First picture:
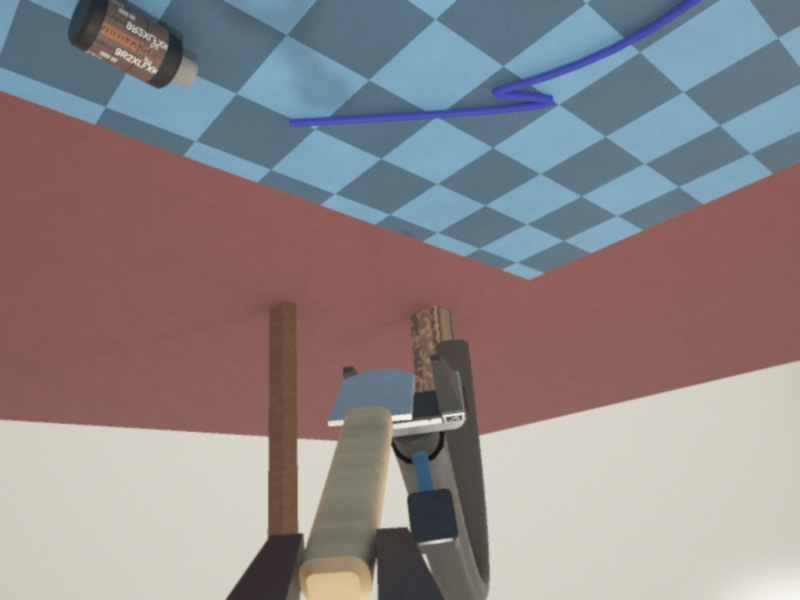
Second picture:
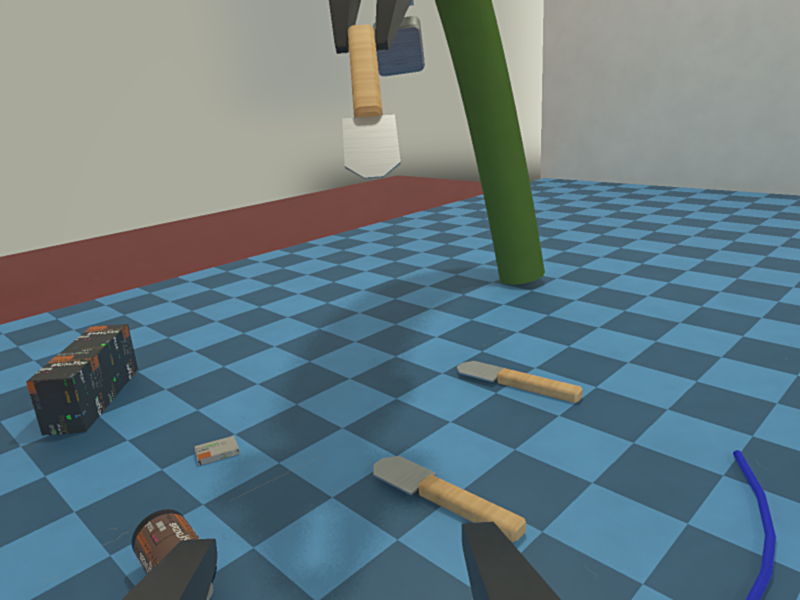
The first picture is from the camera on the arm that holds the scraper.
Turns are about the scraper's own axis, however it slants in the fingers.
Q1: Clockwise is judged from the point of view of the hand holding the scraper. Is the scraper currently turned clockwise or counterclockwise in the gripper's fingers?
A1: counterclockwise
